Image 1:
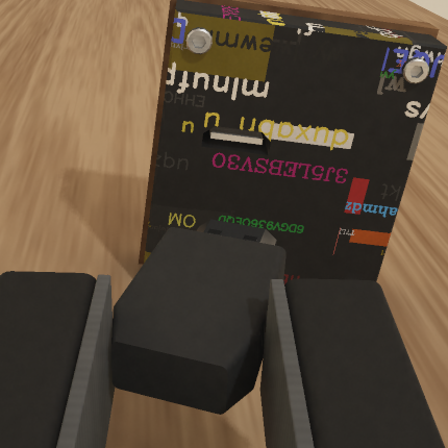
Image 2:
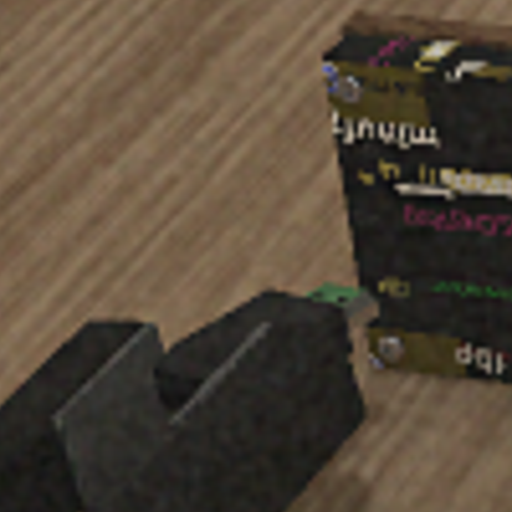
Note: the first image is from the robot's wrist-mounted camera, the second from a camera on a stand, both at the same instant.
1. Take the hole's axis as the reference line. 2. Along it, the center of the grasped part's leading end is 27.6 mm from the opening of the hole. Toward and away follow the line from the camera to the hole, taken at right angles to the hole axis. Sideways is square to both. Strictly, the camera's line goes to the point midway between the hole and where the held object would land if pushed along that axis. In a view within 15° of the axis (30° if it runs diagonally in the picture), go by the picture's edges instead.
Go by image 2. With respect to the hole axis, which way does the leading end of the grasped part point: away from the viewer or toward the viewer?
Toward

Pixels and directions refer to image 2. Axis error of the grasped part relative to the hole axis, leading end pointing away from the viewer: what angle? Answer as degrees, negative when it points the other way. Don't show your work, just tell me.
-12

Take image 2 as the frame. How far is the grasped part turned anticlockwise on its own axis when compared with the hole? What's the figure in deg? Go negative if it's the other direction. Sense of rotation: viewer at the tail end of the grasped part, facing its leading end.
6

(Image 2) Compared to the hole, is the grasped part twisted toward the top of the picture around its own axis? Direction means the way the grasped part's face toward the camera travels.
Yes

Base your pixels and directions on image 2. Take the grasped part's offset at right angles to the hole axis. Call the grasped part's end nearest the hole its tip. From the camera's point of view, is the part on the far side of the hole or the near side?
The far side

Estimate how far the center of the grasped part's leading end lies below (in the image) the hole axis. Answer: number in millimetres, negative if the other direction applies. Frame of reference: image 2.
4

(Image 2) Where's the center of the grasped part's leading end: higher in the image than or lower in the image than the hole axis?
Lower
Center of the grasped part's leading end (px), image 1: (237, 234)
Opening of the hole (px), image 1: (236, 140)
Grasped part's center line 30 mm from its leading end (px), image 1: (185, 341)
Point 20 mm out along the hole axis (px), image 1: (242, 183)
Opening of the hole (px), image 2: (422, 192)
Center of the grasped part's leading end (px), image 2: (350, 297)
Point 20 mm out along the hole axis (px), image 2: (368, 245)
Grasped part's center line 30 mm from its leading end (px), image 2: (219, 375)
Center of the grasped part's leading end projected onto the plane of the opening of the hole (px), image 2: (424, 222)
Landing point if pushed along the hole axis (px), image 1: (230, 166)
